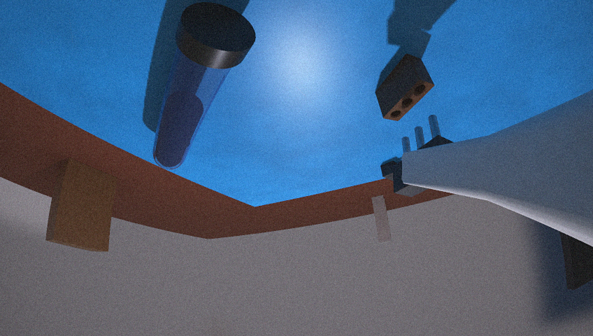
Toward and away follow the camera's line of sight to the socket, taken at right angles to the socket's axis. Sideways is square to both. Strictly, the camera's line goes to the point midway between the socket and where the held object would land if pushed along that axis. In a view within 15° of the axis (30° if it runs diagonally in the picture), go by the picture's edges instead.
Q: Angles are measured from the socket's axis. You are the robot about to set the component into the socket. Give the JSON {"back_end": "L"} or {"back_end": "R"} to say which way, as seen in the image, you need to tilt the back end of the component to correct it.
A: {"back_end": "R"}

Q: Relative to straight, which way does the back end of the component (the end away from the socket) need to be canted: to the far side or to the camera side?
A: Far side

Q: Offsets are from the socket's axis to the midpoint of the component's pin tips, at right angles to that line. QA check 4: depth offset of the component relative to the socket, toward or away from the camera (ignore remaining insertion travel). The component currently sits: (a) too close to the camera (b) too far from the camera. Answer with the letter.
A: b

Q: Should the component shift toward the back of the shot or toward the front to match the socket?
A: Toward the front
